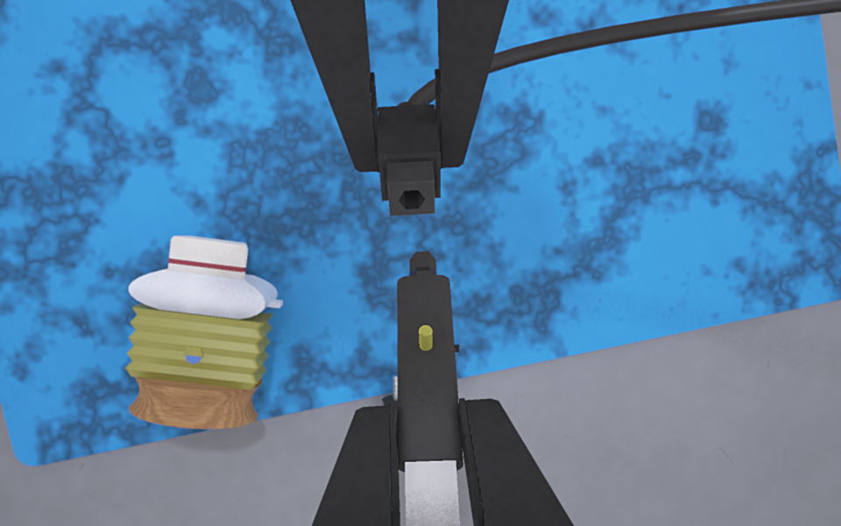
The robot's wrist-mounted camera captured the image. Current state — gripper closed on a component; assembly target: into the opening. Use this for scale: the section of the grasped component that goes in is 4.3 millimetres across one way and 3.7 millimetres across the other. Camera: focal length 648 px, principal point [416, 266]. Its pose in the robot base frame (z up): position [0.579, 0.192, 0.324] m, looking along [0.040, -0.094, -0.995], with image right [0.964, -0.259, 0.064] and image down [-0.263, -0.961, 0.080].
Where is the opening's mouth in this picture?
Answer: [411, 199]
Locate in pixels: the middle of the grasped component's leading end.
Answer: [422, 258]
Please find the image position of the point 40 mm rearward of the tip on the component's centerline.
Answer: [432, 505]
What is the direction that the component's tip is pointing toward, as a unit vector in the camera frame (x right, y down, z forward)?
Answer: [-0.02, -0.75, 0.66]
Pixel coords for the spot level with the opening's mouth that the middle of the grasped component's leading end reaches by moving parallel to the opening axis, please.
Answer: [417, 197]
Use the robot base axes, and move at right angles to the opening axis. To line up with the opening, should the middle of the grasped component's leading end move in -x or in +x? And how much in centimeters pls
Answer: -x, 0.11 cm
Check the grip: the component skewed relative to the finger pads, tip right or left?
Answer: right
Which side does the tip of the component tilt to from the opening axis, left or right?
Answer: right
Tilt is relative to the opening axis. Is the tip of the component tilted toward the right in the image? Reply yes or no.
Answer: yes
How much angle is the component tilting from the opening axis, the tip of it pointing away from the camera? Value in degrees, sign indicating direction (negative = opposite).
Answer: -5
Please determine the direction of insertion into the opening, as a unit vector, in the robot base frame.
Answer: [0.17, 0.62, -0.77]
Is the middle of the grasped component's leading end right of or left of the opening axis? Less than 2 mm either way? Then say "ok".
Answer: ok
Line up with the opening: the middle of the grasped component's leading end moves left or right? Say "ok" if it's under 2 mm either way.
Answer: ok
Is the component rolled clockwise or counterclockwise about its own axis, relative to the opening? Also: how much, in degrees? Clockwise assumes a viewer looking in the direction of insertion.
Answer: 0°
